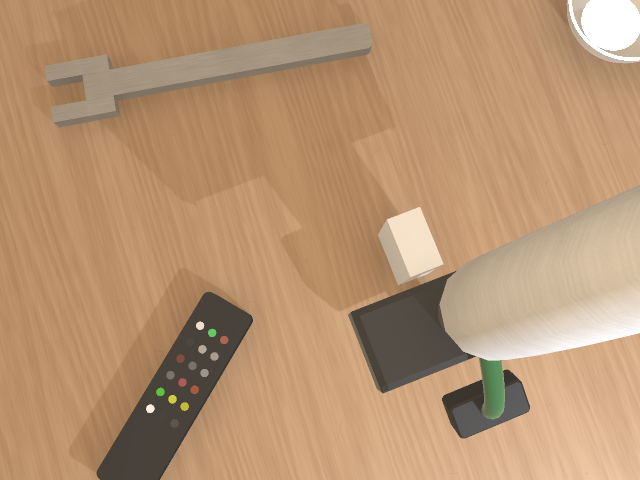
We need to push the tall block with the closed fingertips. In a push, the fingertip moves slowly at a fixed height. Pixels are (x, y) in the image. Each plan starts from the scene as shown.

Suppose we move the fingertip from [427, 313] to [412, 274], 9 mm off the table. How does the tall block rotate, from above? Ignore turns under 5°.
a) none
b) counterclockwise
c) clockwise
a

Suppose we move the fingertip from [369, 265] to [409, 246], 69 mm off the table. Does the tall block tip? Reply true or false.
true

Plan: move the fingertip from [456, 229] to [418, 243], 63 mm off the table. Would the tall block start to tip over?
Yes

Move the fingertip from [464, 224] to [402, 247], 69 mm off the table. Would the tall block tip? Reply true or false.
true

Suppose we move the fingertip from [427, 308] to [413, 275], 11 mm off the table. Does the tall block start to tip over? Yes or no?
No

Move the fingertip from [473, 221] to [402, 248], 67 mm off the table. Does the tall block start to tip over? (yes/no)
yes
